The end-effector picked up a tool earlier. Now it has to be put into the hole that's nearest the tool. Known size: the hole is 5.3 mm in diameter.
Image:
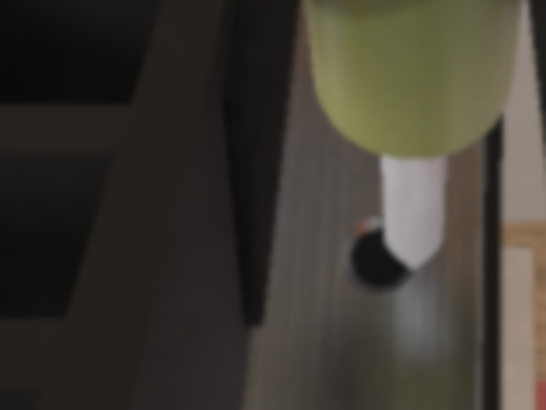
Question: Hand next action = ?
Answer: Swing the tool's back end 5° closer to the camera, pivoting on its leading end. Shift the tool 0.0030 m left and 0.0013 m farther from the camera. Then slide it straight in.
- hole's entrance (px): (379, 254)
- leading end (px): (414, 265)
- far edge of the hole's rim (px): (377, 225)
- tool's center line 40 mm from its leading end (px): (414, 37)
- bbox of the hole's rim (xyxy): [349, 225, 409, 284]
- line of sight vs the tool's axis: 21°
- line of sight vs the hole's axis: 17°
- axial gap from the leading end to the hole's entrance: 0.0002 m
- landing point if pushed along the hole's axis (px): (414, 266)
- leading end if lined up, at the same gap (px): (379, 254)
